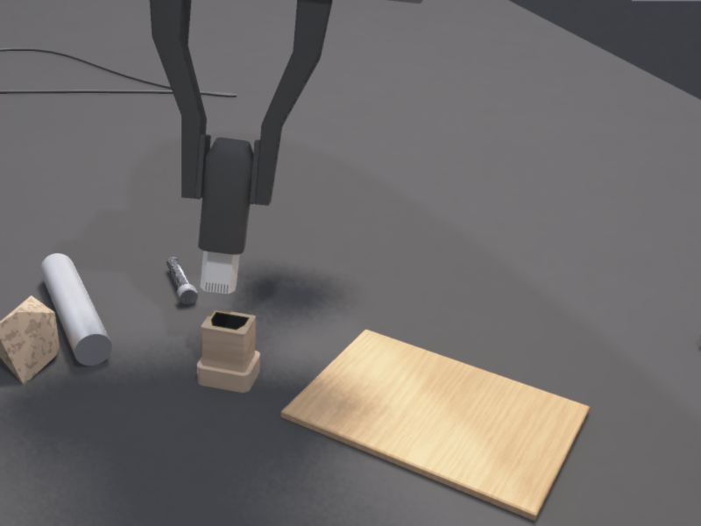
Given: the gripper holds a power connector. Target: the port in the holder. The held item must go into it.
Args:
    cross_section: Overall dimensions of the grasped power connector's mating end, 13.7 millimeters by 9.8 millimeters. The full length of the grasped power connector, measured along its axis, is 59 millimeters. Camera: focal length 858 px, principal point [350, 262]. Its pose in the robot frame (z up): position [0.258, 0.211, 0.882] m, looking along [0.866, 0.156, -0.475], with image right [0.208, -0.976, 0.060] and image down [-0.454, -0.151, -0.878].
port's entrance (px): [228, 321]
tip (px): [217, 288]
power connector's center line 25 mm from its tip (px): [223, 228]
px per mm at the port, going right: 2.5
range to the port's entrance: 34.8 cm
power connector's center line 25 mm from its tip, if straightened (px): [216, 232]
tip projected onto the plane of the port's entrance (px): [218, 316]
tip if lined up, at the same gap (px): [228, 292]
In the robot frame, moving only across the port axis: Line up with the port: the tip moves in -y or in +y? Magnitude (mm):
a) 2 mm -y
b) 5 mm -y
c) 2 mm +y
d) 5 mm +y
b
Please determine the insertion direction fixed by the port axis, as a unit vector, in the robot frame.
[0.00, 0.00, -1.00]
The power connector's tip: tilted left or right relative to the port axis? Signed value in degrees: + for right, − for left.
-6
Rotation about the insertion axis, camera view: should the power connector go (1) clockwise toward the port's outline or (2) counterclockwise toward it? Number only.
1
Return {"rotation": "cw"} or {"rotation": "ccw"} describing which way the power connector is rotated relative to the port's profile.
{"rotation": "ccw"}
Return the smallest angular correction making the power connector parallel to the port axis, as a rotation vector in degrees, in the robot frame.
[-3, -10, 0]
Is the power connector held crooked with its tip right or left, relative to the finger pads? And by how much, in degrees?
2° left
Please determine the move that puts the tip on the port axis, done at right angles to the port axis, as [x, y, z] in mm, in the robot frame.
[-2.0, -5.1, 0.0]
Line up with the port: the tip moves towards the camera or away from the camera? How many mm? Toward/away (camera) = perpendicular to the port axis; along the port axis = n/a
4 mm towards
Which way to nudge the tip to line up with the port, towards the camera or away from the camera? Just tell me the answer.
towards
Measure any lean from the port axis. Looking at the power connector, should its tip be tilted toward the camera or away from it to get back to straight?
away
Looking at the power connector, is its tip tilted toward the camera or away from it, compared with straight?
toward
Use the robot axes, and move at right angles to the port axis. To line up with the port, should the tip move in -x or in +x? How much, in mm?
2 mm -x
